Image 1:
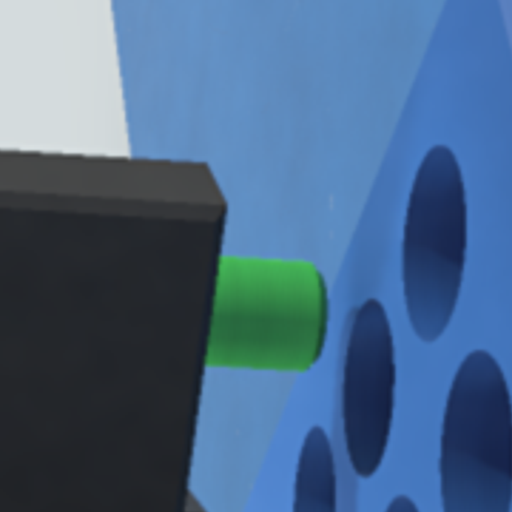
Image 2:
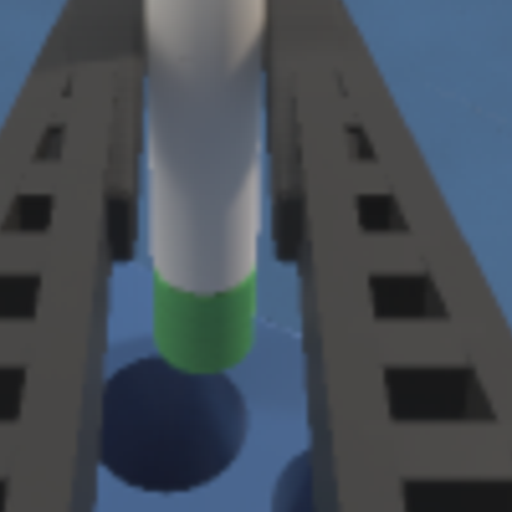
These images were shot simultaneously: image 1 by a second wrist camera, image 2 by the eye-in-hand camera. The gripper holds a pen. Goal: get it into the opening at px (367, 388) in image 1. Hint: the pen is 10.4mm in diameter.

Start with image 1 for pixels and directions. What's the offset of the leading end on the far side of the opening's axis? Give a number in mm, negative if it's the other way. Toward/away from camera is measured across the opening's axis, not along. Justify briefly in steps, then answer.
Image 1: leading end at (315, 317), opening at (367, 388)
Image 2: leading end at (204, 338), opening at (167, 420)
Let g be the gap along the axis, d the offset away from image 1's camera, and s the offset downward in image 1
s ≈ -6.2 mm
In image 1 it looks 5.0 mm out along the axis: 0.96 g + 0.28 d + 0.01 s = 5.0
In image 2 it looks 7.8 mm out along the axis: 0.6 g + 0.75 d - 0.29 s = 7.8
Solving: g = 3.8 mm, d = 4.9 mm
So: 4.9
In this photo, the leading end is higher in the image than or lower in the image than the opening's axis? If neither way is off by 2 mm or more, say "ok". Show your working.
Leading end at (315, 317), opening at (367, 388)
Gap along the axis ≈ 3.7 mm
Pushed straight in, it lands at (355, 319)
Its miss has a component of 67.3 px up in the image
Scale that way ≈ 10.88 px/mm
Offset = 67.3 / 10.88 = 6.2 mm
So: higher
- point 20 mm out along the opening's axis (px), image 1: (148, 374)
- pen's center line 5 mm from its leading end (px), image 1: (262, 314)
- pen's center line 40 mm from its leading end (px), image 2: (204, 35)
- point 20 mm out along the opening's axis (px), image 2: (164, 282)
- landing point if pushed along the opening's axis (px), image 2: (204, 362)
